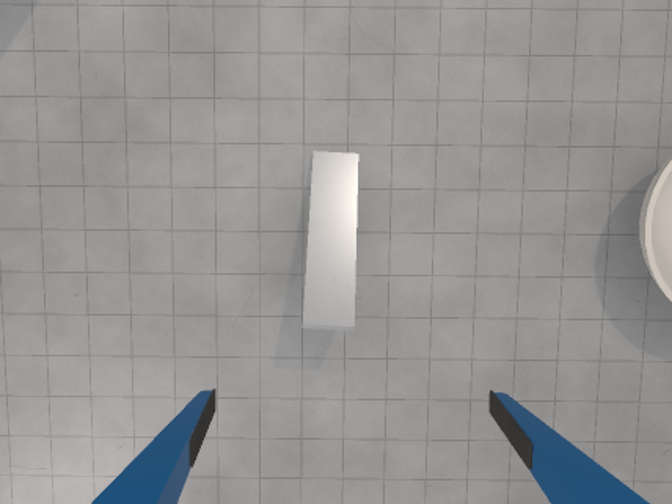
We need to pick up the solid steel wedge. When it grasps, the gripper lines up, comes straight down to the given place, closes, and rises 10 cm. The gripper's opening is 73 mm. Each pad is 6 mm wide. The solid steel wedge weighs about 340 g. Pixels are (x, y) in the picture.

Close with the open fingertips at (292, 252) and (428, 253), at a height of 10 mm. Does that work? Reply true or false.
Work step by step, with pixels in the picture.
Way in: clear.
The fingers overlap it by 17 mm from their tips.
Width at the pads: 24 mm
Once gripped, the pads press on it head-on.
Weight: about 340 g
Center of mass: (330, 254), 1 mm horizontally from the middle of where it's gripped
The pads can hold that.
Answer: true
